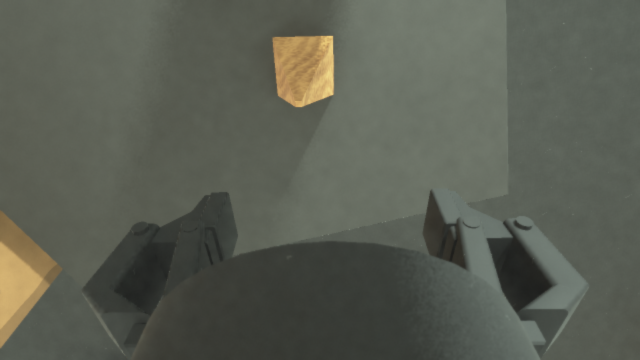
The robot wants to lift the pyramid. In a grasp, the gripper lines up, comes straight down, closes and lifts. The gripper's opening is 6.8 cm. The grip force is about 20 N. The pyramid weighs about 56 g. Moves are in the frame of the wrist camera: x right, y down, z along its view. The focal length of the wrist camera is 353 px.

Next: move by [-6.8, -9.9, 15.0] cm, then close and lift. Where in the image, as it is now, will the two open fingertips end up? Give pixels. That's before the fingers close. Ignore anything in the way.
[194, 69] and [280, 66]

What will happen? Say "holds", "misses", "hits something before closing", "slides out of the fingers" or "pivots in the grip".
hits something before closing

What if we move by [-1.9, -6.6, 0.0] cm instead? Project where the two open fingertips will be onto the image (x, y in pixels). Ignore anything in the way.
[180, 29] and [371, 24]

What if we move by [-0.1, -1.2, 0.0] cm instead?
[230, 180] and [422, 177]

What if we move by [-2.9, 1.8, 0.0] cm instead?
[152, 264] and [343, 262]

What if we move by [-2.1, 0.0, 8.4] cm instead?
[233, 201] and [348, 199]

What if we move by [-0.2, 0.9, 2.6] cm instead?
[243, 230] and [402, 228]

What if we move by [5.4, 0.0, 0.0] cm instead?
[386, 215] and [580, 212]

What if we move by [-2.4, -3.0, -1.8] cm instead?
[140, 123] and [363, 118]

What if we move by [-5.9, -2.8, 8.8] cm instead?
[171, 154] and [283, 152]
